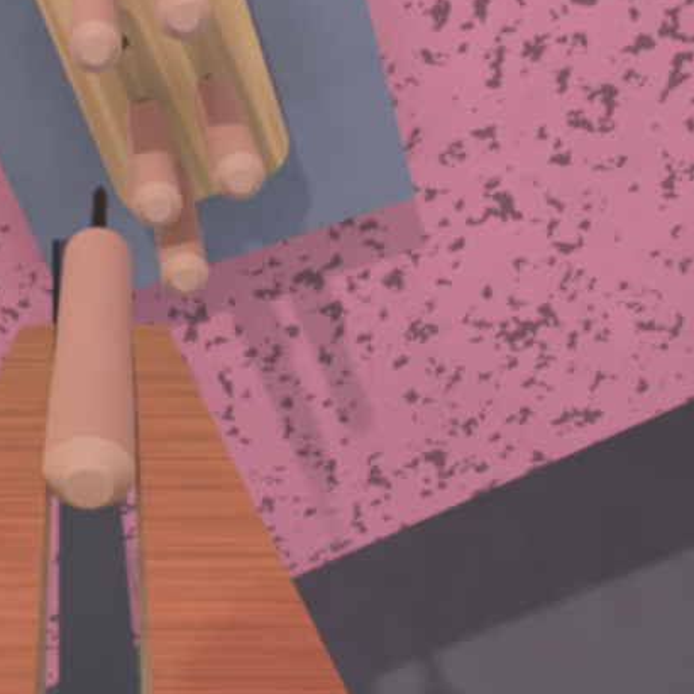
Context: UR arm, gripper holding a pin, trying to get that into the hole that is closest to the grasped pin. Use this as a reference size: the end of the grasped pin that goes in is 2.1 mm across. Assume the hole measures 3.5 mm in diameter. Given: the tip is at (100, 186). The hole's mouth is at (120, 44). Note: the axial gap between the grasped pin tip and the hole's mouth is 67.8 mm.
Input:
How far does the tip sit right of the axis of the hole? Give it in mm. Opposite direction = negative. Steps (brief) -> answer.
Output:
Tip at (100, 186), hole at (120, 44)
Gap along the axis ≈ 67.8 mm
Pushed straight in, it lands at (98, 51)
Its miss has a component of 22.1 px left
Scale that way ≈ 4.81 px/mm
Offset = 22.1 / 4.81 = 4.6 mm
Final answer: -4.6
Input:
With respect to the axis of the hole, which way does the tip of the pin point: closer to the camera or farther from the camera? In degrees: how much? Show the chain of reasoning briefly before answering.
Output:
If it were straight, the pin would be seen about 24° from end-on
It's seen about 25° from end-on
Its tail end leans 25 - 24 = 1° farther from the camera, so its tip points closer to the camera
Final answer: closer, 1°
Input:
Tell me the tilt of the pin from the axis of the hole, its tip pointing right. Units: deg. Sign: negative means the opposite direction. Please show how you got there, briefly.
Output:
Tip at (100, 186)
50 mm back along its center line: (92, 391)
If it were straight, that would be at (102, 389)
The difference has a component of 10.5 px left
At about 9.79 px/mm, that's 10.5 / 9.79 = 1.1 mm
Its tail end leans asin(1.1 / 50) = 1° that way, so its tip points right
Final answer: 1
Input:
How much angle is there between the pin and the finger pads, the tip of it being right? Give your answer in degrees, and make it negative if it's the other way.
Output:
1
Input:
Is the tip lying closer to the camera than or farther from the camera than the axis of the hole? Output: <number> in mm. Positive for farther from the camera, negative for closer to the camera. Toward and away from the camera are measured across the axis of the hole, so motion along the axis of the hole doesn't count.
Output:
1.3
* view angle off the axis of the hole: 16°
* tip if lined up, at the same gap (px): (131, 176)
